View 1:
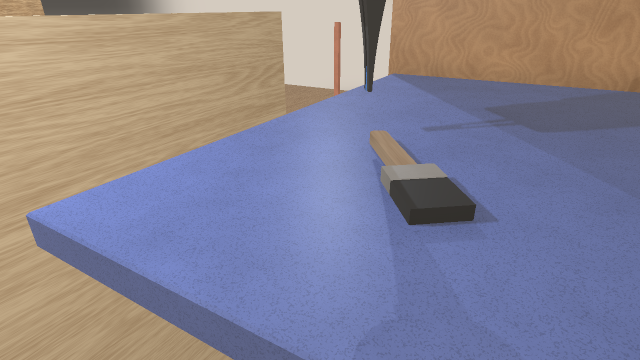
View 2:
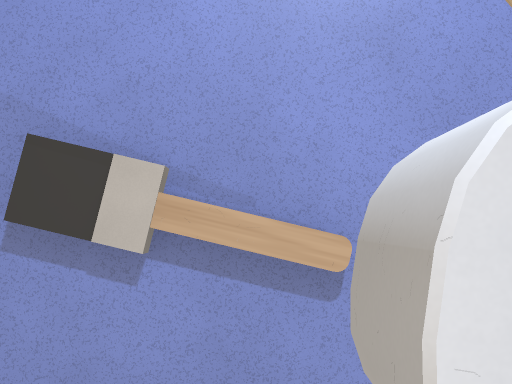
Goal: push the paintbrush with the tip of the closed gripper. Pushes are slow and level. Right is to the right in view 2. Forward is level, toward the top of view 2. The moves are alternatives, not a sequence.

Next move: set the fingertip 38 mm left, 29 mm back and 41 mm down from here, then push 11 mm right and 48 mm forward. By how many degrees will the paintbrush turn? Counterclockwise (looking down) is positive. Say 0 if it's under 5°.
14

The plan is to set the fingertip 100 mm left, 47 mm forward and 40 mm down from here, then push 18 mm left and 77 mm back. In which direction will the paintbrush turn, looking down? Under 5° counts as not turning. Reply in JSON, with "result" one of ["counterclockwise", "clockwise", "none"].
{"result": "clockwise"}

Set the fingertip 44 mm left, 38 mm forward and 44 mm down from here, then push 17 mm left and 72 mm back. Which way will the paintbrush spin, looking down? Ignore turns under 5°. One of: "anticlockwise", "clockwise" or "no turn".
clockwise

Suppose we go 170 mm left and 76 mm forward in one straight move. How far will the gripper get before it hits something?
All the way

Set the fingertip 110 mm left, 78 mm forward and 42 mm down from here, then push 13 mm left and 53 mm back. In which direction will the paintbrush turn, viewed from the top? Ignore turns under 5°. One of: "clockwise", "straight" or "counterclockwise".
straight

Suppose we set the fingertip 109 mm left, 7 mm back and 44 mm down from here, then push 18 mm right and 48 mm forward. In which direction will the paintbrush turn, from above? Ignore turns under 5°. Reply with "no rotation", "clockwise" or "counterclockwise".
counterclockwise

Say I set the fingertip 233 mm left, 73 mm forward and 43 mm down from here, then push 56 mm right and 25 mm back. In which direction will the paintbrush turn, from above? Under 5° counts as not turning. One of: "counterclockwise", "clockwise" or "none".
none

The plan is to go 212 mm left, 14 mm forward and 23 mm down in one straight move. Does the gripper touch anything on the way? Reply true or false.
false

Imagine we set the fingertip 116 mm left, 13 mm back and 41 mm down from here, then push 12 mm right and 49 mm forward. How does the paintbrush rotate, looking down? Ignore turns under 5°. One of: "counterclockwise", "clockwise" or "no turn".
counterclockwise

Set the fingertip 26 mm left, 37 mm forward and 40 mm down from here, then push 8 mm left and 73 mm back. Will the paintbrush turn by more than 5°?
Yes

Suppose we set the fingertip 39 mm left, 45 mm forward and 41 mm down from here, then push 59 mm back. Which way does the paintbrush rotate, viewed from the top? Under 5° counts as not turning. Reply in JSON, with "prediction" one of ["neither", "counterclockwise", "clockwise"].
{"prediction": "clockwise"}

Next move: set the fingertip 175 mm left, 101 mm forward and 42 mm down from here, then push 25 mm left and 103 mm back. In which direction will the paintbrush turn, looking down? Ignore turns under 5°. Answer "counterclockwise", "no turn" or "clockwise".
counterclockwise

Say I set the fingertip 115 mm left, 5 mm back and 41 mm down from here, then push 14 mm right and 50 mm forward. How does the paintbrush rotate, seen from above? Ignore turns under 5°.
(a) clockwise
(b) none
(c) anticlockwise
c

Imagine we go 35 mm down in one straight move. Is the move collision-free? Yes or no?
Yes
